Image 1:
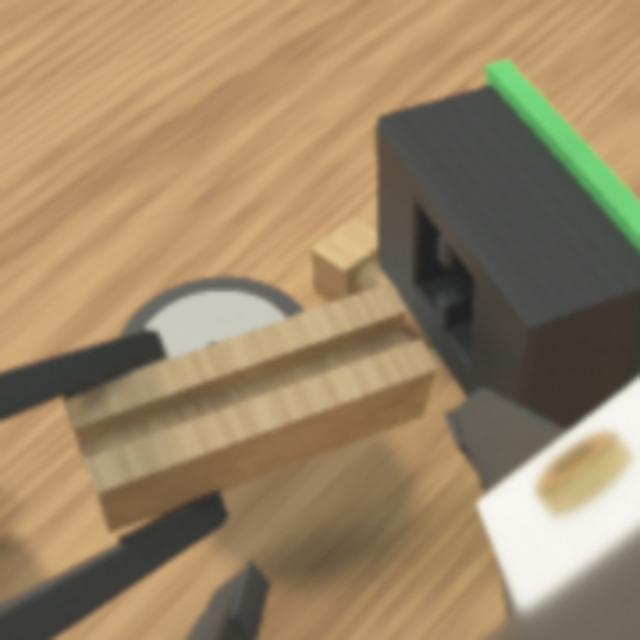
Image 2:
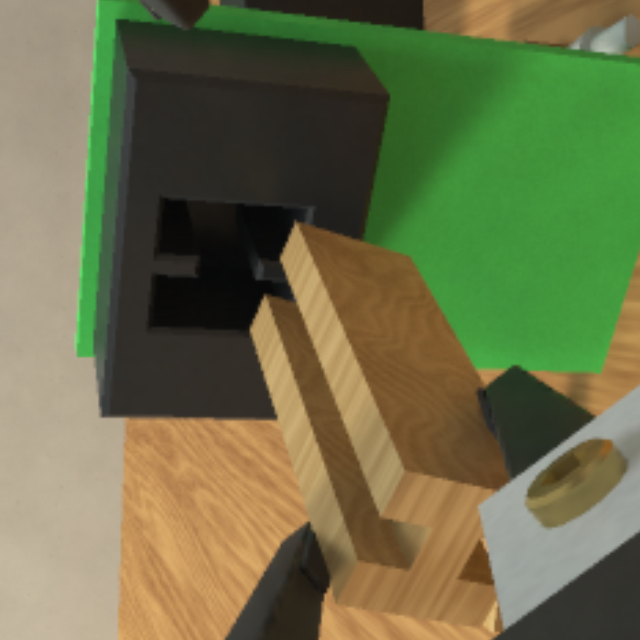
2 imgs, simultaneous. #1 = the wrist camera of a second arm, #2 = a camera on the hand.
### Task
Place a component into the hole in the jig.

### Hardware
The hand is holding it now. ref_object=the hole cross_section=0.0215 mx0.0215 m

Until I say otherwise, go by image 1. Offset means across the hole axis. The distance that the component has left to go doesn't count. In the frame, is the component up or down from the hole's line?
It's down from the line in the frame.
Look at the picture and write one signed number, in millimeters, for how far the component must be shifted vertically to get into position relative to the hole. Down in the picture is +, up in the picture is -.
-9.5 mm
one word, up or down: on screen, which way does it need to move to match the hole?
up
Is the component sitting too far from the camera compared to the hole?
Yes
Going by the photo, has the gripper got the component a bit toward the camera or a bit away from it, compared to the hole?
A bit away from the camera, 10.7 mm.
